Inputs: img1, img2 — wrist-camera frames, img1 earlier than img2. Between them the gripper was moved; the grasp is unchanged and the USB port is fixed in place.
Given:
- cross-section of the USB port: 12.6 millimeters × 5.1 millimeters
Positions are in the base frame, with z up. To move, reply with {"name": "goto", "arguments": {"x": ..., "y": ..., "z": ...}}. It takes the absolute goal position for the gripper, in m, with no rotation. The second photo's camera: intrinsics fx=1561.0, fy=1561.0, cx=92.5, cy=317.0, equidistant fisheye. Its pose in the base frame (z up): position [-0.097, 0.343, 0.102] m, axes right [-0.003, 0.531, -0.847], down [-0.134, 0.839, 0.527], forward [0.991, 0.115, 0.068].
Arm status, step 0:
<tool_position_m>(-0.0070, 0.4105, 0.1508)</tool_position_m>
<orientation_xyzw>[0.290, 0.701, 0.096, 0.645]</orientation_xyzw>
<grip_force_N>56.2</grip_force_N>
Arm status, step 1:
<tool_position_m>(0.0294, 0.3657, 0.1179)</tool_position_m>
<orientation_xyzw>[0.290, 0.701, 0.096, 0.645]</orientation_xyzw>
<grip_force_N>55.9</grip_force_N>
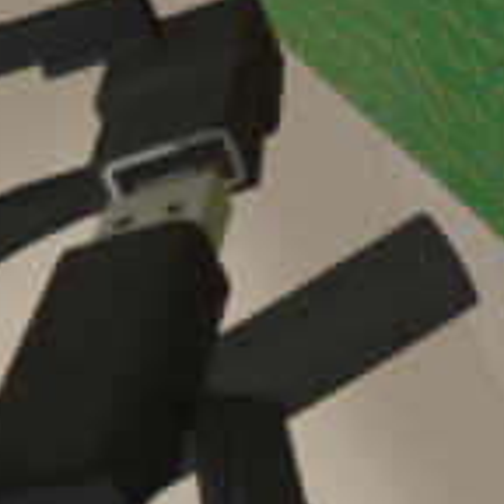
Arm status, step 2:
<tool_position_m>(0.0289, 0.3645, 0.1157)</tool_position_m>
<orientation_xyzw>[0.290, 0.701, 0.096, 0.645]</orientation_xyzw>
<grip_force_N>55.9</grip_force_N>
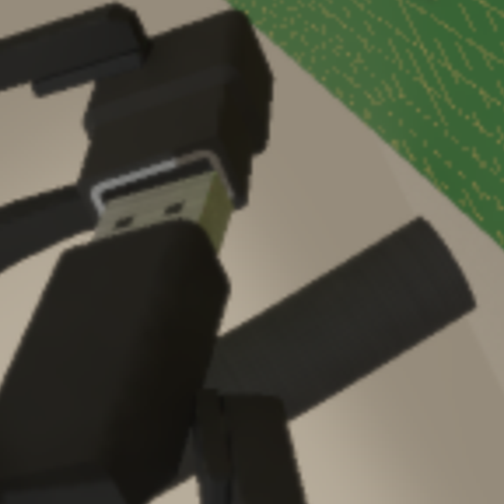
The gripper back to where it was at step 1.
{"name": "goto", "arguments": {"x": 0.0294, "y": 0.3657, "z": 0.1179}}
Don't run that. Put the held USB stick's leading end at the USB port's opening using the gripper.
{"name": "goto", "arguments": {"x": 0.0404, "y": 0.3641, "z": 0.1158}}
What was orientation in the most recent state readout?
[0.290, 0.701, 0.096, 0.645]
